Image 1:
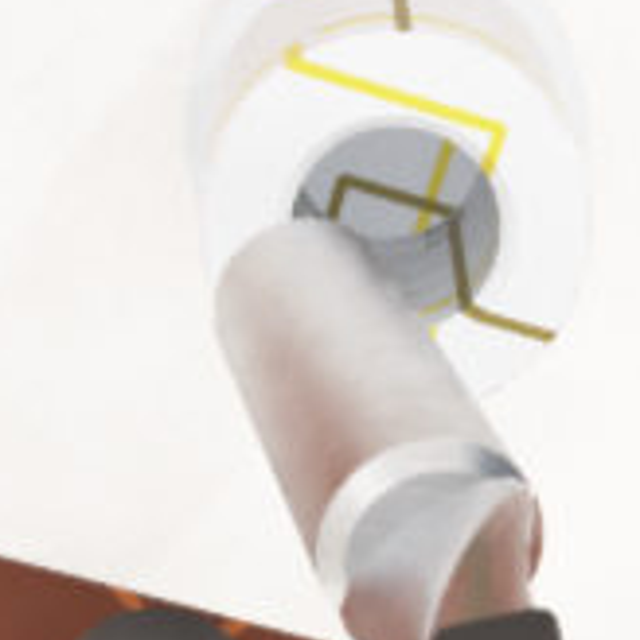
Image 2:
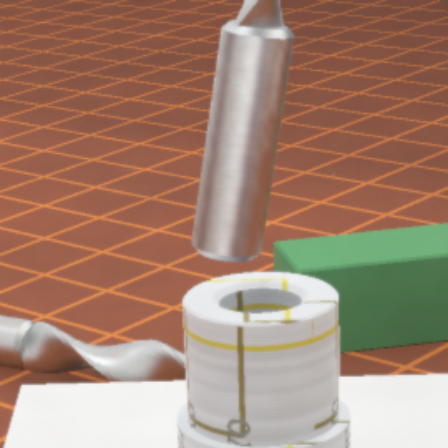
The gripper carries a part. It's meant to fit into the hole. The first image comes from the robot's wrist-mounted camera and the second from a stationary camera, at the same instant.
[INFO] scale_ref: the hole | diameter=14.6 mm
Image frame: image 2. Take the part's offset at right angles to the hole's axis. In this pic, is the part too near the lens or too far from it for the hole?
Too near
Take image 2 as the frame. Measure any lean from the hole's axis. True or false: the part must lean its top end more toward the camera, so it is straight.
True
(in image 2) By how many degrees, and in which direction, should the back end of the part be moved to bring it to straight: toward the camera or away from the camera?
4°, toward the camera
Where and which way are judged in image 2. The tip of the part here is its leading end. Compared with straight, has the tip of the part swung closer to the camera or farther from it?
closer
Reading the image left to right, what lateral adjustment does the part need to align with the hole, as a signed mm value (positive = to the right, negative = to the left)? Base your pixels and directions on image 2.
+5.8 mm
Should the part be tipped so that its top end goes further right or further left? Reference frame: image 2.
left
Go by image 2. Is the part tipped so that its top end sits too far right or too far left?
right
